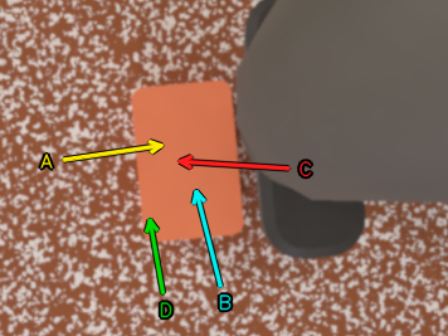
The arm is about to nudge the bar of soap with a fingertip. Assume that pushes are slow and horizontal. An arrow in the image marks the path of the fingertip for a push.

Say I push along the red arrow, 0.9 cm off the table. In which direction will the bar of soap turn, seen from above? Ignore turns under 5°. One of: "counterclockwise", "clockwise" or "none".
none
